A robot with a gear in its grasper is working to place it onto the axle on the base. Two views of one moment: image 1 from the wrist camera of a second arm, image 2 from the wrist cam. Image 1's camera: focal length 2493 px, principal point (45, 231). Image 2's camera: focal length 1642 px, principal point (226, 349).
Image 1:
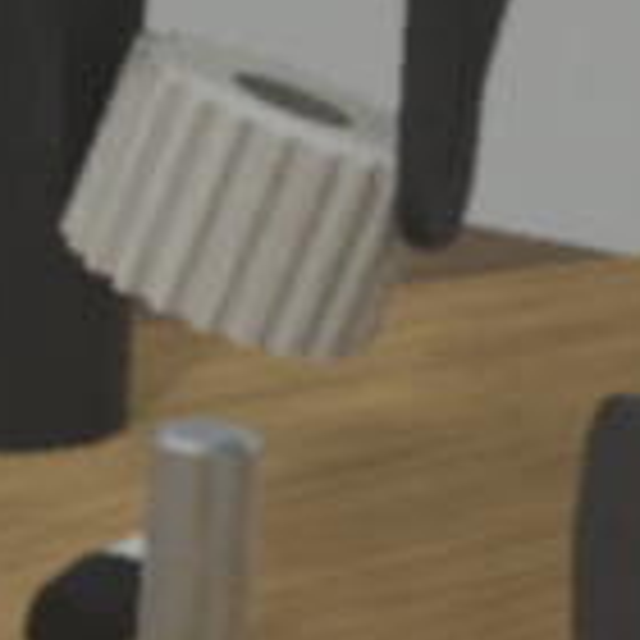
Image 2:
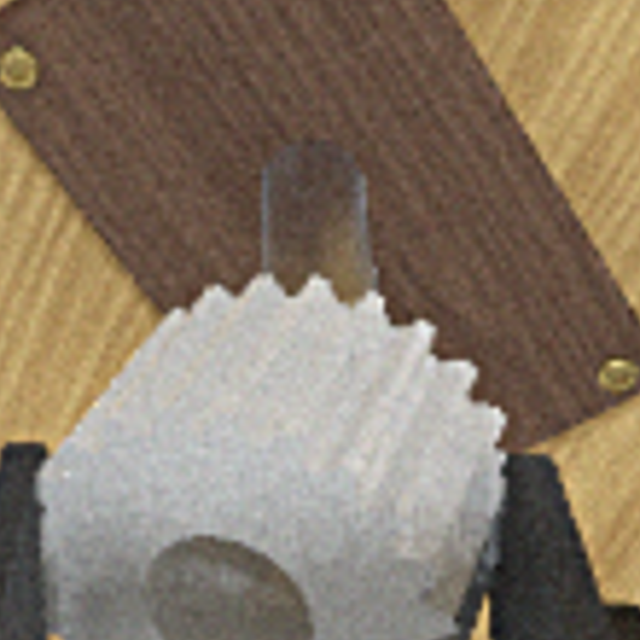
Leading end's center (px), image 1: (217, 283)
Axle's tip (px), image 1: (206, 430)
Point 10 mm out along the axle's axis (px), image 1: (211, 348)
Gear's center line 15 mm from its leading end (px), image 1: (265, 166)
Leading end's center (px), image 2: (314, 459)
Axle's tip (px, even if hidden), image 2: (325, 394)
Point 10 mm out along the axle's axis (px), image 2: (328, 448)
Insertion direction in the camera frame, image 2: [0.02, -0.50, 0.86]
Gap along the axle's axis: 19 mm
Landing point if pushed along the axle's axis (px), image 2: (309, 357)
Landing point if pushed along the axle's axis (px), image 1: (207, 440)
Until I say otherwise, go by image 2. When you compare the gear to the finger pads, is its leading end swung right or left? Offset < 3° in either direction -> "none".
Right
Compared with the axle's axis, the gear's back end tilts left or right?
Left
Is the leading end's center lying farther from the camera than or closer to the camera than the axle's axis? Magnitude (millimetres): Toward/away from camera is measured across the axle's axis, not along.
5 mm closer
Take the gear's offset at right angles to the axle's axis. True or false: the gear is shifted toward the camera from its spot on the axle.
True
